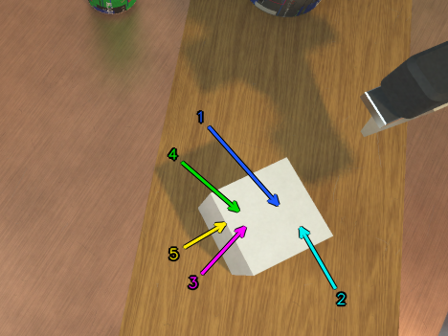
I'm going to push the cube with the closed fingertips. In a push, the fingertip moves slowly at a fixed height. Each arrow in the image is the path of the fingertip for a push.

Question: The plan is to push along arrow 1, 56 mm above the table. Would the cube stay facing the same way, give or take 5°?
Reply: No
